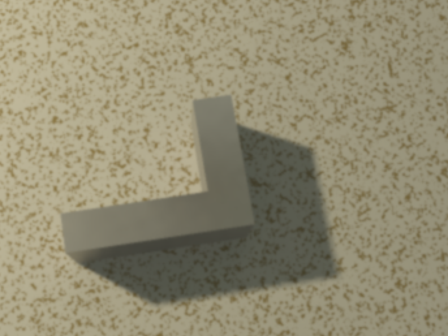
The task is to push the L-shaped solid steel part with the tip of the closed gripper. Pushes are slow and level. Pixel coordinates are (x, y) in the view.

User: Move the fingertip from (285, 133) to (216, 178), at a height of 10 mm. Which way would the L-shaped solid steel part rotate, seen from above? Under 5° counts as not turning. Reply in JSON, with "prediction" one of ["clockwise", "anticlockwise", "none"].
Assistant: {"prediction": "none"}
